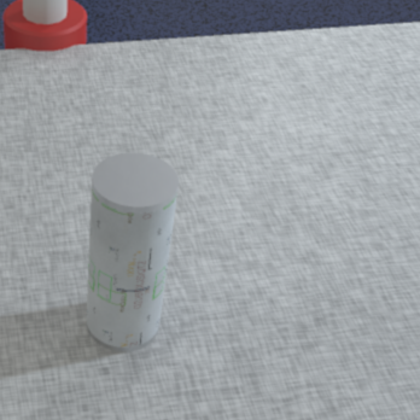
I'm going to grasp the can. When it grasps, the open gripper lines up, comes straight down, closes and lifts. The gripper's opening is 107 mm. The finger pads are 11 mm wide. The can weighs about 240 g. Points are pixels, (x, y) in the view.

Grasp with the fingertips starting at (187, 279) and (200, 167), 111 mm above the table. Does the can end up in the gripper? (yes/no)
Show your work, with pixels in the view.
Way in: clear.
Between the pads: nothing. They close 7 mm to the side of it.
Answer: no
